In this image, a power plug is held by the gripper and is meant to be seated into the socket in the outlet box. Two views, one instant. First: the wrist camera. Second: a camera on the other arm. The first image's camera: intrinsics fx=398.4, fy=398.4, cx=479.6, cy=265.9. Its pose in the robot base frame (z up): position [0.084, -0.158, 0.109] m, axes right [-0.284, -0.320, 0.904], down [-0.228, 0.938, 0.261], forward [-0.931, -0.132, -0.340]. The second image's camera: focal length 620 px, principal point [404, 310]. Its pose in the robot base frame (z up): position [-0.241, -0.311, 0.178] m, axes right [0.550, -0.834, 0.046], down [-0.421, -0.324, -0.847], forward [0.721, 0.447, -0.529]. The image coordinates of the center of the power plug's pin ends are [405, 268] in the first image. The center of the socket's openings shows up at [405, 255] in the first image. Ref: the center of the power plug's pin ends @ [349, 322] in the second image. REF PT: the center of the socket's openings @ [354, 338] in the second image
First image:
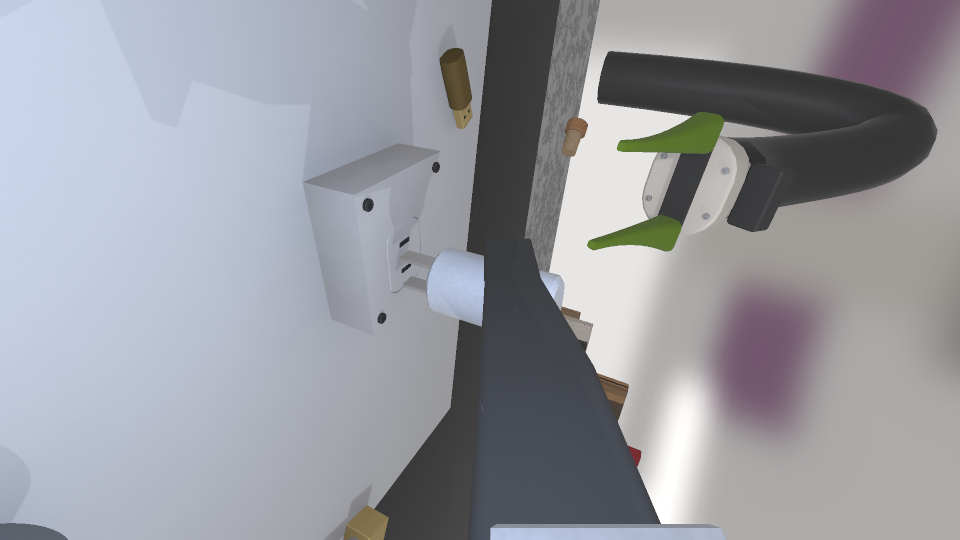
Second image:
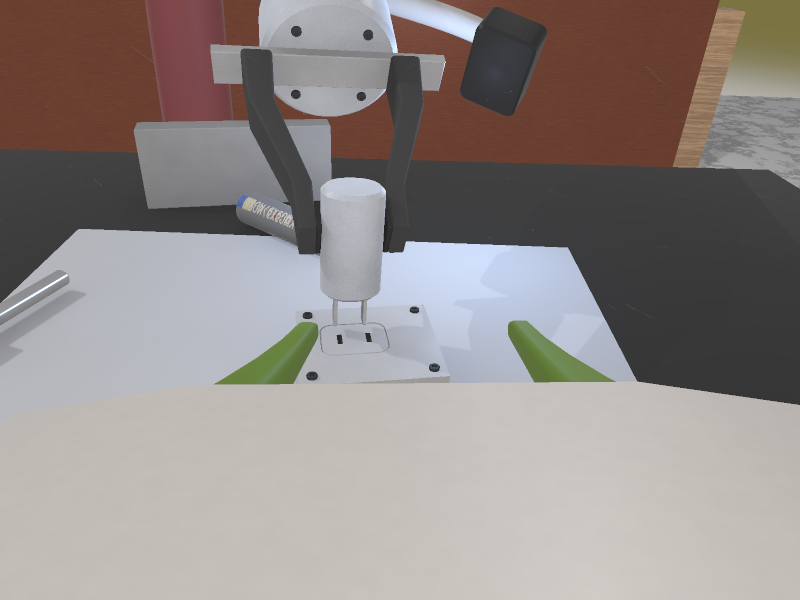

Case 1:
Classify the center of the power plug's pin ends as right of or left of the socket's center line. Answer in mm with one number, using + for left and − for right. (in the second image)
2.2
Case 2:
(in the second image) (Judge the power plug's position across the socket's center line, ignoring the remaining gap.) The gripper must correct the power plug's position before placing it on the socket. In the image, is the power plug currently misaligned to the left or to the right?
To the left
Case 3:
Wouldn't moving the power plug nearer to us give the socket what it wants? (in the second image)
Yes
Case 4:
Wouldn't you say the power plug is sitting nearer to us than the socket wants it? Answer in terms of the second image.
No
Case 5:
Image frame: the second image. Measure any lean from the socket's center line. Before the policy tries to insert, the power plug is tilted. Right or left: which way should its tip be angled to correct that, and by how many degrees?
Right, 2 degrees
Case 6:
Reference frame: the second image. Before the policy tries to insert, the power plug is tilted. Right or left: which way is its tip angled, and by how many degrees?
Left, 2 degrees
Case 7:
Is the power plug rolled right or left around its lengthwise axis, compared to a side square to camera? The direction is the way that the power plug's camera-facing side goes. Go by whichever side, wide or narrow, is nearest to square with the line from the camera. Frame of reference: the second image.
right
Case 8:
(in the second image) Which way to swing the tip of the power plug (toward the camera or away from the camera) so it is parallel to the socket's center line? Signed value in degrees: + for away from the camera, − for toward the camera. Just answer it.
1
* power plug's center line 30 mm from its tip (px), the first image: [470, 287]
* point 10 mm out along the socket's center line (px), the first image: [425, 261]
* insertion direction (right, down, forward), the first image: [-0.90, -0.26, 0.34]
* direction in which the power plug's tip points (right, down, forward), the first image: [-0.90, -0.24, 0.36]
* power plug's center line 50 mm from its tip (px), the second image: [352, 217]
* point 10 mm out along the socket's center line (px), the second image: [354, 319]
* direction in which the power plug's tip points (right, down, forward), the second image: [-0.07, 0.85, 0.52]
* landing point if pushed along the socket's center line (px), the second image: [349, 330]
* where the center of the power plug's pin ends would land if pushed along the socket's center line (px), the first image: [396, 265]
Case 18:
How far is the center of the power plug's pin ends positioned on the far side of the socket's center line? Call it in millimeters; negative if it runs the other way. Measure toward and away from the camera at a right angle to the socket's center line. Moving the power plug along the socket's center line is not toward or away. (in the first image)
-4.3
